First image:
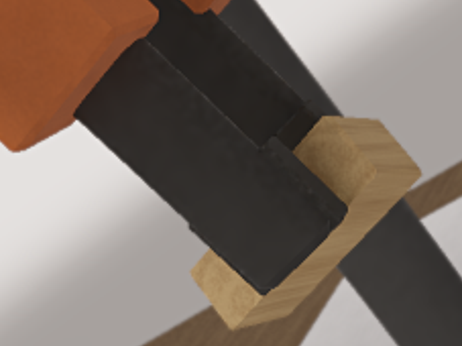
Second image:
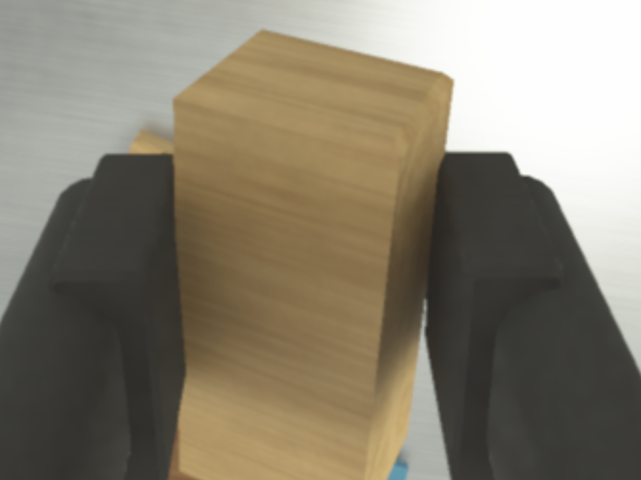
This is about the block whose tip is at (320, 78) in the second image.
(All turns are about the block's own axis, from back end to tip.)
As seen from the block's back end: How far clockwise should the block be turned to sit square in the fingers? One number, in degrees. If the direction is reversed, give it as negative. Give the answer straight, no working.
24
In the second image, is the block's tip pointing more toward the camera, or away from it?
Toward
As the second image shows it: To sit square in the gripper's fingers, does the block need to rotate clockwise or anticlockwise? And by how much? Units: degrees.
Anticlockwise, 24°
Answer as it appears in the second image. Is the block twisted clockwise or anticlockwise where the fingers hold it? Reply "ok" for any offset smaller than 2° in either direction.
Clockwise
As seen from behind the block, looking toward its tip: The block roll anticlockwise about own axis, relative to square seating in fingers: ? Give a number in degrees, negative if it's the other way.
24
